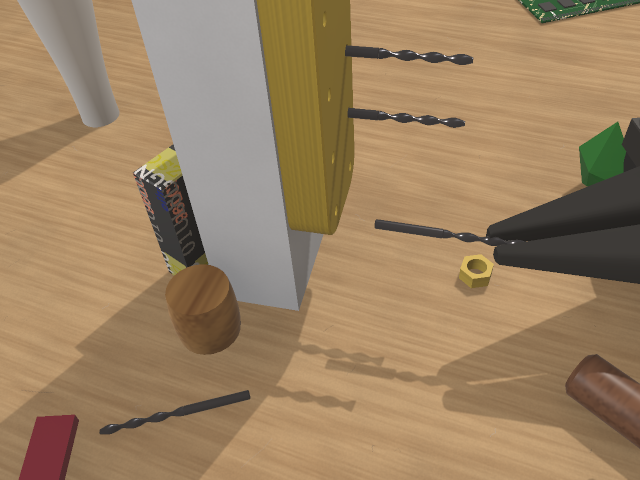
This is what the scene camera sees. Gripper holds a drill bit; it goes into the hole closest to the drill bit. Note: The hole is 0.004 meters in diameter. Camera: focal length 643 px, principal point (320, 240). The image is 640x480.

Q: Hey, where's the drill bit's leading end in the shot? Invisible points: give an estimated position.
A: (375, 223)
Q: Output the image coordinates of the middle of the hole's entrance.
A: (336, 210)
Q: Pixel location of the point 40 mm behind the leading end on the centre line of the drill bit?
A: (482, 239)
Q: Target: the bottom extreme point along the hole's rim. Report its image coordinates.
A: (335, 215)
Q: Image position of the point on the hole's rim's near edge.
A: (335, 209)
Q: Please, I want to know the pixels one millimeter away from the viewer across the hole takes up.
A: 0.5
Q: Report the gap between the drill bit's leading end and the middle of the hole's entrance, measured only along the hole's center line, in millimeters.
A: 15 mm
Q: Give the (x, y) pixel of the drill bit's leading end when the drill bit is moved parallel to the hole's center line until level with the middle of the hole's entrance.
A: (336, 218)
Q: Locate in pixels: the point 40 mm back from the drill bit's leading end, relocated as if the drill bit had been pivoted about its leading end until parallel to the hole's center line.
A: (483, 237)
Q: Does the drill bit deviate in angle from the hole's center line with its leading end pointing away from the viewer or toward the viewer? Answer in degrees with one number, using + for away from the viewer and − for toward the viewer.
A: -1
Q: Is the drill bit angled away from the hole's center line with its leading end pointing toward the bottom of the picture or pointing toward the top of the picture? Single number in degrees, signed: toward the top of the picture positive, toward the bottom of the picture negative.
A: 1
